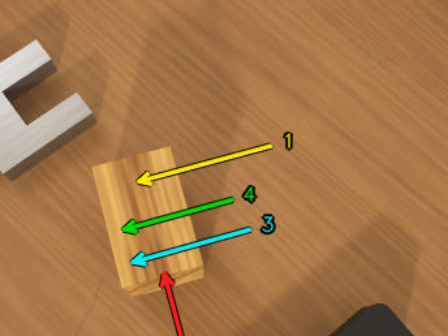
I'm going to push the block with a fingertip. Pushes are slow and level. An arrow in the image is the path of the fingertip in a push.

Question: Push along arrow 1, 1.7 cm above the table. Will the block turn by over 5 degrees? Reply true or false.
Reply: true
